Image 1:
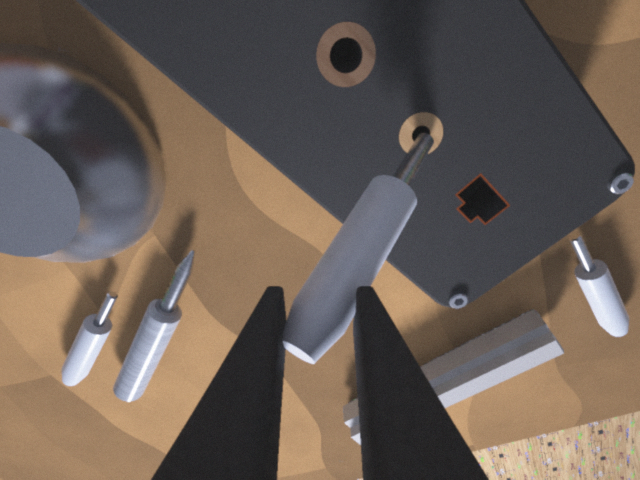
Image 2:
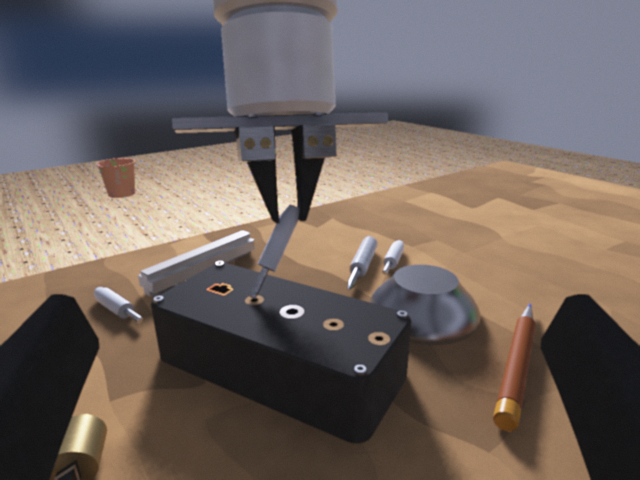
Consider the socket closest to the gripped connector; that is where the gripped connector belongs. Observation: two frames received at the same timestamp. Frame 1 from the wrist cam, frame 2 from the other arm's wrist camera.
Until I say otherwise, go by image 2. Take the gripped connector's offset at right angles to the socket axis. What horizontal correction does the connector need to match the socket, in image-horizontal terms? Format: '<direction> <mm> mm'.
right 1.1 mm
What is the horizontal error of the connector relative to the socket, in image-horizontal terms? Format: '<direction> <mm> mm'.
left 1.1 mm
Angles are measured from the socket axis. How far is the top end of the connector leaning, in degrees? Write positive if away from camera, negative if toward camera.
+31.9°
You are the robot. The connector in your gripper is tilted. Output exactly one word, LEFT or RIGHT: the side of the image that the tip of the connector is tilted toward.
LEFT
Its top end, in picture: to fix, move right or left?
left
